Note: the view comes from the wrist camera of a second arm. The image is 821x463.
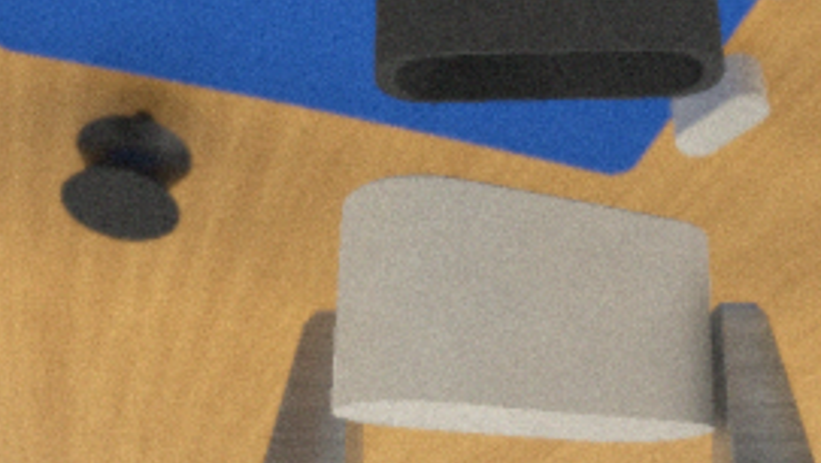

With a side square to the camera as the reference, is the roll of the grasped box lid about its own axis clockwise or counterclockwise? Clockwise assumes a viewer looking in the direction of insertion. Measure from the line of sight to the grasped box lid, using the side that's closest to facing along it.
clockwise
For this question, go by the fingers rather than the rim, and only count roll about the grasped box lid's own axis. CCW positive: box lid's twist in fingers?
-28°
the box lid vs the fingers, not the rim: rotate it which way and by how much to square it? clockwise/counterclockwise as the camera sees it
counterclockwise, 28°
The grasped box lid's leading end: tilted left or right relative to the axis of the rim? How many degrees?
1° right
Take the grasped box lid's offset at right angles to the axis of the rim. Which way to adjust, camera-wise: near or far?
Near.
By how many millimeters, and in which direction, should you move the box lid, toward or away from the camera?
9.2 mm toward the camera
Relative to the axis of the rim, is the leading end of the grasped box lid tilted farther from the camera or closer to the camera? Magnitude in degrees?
2° farther
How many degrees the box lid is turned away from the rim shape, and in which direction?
28° clockwise
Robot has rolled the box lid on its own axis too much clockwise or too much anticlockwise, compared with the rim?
clockwise
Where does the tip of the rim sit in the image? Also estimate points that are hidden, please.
(549, 76)
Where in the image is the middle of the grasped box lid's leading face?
(533, 223)
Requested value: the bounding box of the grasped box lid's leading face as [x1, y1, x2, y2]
[343, 173, 705, 263]
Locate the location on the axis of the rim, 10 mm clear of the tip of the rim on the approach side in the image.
(552, 176)
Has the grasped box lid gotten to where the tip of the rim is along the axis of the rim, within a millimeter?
no
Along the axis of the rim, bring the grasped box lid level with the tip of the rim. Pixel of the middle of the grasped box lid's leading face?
(530, 114)
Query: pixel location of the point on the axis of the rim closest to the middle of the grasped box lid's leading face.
(553, 193)
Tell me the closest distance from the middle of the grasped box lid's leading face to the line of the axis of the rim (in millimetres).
9.4
